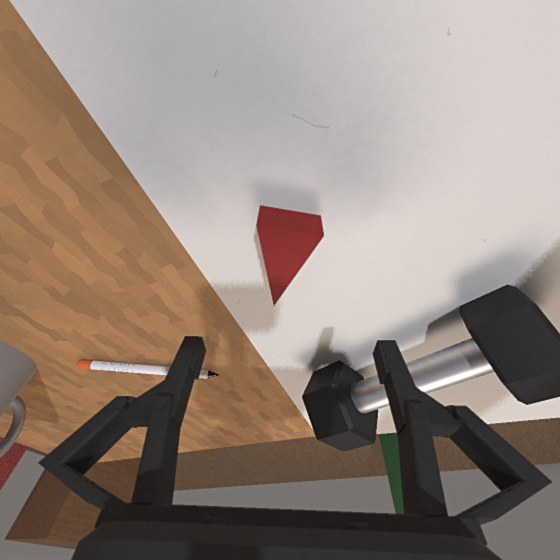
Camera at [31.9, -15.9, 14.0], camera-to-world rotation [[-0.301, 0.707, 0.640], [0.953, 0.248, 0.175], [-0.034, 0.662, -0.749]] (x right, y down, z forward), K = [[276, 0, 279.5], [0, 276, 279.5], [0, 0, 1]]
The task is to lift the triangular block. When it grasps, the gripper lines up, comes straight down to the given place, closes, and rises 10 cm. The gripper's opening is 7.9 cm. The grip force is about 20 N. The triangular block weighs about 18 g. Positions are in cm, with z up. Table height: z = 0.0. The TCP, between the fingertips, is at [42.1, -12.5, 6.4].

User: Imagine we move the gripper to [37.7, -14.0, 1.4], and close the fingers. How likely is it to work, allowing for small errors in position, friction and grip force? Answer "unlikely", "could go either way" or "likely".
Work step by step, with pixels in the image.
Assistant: Open fingertips: [209, 200] and [371, 201]
Their height above the table: 1.4 cm
Way in: clear.
Between the pads: nothing. They close 0.3 cm to the side of it.
Answer: unlikely
